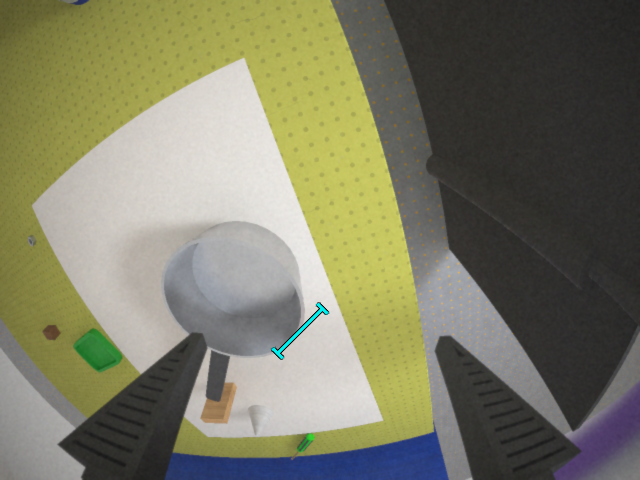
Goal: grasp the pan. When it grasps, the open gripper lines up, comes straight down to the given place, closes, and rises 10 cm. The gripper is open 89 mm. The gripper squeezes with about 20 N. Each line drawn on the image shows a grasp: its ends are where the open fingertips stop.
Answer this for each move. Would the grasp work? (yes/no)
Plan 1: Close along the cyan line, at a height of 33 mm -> no
